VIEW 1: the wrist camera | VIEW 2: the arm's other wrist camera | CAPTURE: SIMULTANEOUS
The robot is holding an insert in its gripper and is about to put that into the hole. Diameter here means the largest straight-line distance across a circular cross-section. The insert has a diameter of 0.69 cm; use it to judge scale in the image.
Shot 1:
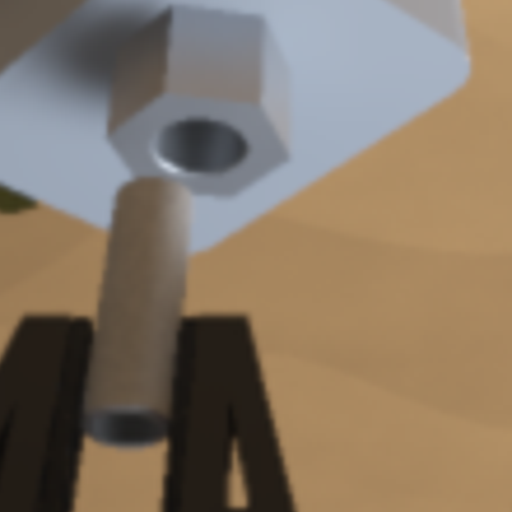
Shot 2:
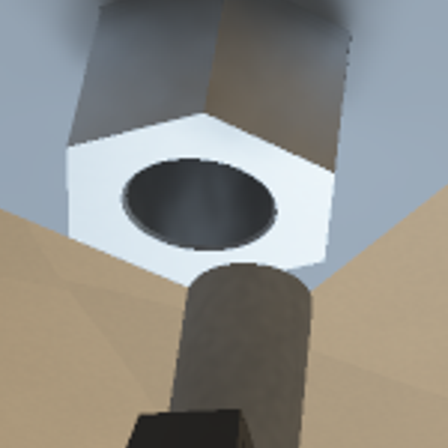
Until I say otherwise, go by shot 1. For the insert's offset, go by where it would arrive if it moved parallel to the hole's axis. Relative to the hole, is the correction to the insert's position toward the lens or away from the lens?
Away from the lens
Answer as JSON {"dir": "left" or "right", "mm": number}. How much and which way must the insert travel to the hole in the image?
{"dir": "right", "mm": 4}
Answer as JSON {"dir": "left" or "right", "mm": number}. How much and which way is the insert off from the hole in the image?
{"dir": "left", "mm": 4}
